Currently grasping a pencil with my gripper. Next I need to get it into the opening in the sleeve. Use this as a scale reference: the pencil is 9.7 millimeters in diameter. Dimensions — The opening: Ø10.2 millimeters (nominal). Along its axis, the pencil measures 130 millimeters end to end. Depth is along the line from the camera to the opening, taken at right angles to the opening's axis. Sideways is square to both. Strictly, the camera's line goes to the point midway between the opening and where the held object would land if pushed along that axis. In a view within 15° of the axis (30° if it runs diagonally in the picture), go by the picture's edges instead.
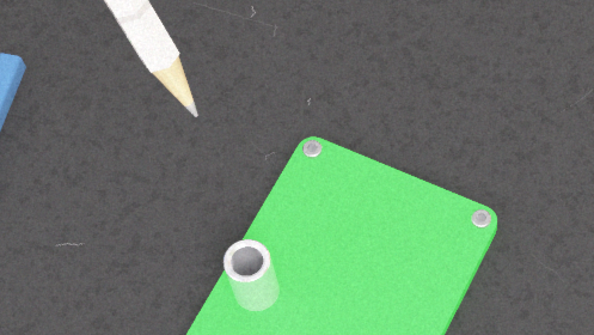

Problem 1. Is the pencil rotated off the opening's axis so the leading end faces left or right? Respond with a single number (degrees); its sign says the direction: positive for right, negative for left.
10

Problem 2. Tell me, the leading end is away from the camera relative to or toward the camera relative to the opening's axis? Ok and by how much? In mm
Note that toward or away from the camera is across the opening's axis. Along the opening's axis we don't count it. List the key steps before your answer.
Leading end at (196, 115), opening at (246, 259)
Gap along the axis ≈ 86.5 mm
Pushed straight in, it lands at (244, 258)
Its miss has a component of 1.9 px away from the camera
Scale that way ≈ 2.86 px/mm
Offset = 1.9 / 2.86 = 0.7 mm
Final answer: Away, 0.7 mm

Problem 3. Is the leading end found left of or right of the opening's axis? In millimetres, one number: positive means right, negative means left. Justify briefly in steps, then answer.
Leading end at (196, 115), opening at (246, 259)
Gap along the axis ≈ 86.5 mm
Pushed straight in, it lands at (244, 258)
Its miss has a component of 1.2 px left
Scale that way ≈ 3.23 px/mm
Offset = 1.2 / 3.23 = 0.4 mm
Final answer: -0.4

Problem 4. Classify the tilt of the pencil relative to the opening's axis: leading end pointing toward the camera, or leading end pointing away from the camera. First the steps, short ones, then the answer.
Leading end at (196, 115)
30 mm back along its center line: (143, 29)
If it were straight, that would be at (174, 50)
The difference has a component of 34.2 px away from the camera
At about 3.46 px/mm, that's 34.2 / 3.46 = 9.9 mm
Its rear end leans asin(9.9 / 30) = 19° that way, so its leading end points toward the camera
Final answer: Toward

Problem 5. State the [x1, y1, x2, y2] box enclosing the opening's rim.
[230, 245, 262, 274]

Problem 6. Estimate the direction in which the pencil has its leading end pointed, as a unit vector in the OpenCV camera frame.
[0.27, 0.62, 0.73]

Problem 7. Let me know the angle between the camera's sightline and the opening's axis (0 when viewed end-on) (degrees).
27°

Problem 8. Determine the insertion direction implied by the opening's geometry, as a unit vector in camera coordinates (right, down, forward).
[-0.01, 0.43, 0.90]
